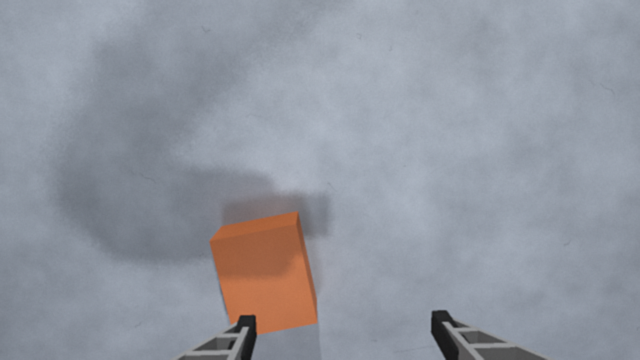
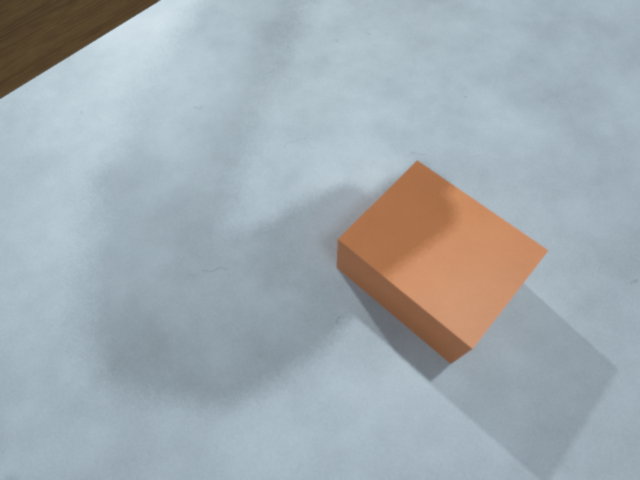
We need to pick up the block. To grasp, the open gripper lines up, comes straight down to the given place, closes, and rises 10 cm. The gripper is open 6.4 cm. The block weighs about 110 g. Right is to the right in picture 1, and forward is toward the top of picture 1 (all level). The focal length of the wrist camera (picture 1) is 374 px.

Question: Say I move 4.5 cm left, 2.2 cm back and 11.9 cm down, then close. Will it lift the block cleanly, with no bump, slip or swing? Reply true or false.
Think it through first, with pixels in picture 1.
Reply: Open fingertips: (216, 260) and (309, 258)
Their height above the table: 1.0 cm
Way in: clear.
The fingers overlap it by 2.2 cm from their tips.
Width at the pads: 5.6 cm
Once gripped, the pads press on it about 10° from head-on.
Weight: about 110 g
Center of mass: (267, 272), 0.8 cm horizontally from the middle of where it's gripped
The pads can hold that.
Answer: true
